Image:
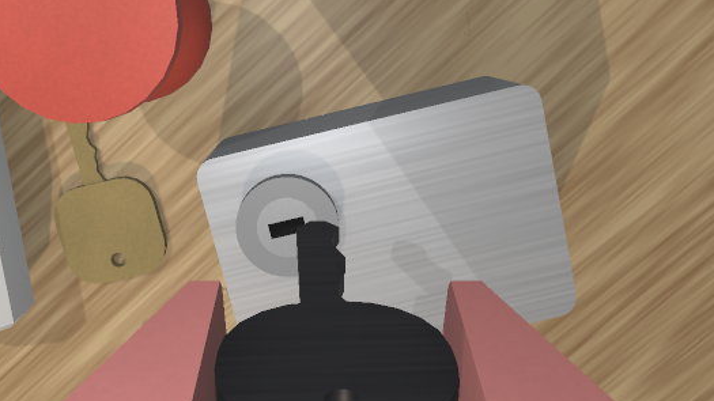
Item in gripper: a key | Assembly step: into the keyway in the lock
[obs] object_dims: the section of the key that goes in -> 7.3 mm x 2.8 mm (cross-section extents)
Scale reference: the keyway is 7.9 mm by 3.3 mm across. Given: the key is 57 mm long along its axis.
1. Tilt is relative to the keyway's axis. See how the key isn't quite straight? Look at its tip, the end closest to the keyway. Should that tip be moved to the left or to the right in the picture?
Right
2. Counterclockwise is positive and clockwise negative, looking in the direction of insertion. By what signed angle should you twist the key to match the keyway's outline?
+13°
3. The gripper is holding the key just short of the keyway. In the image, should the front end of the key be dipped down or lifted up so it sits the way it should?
down
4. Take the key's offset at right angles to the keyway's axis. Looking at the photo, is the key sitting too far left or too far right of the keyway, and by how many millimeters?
Too far right, 6.2 mm
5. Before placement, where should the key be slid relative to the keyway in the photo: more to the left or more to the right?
It should be slid more to the left.
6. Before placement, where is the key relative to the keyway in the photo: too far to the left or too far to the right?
It's too far to the right.
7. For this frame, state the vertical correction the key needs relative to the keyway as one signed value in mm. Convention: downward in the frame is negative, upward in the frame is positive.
-8.8 mm
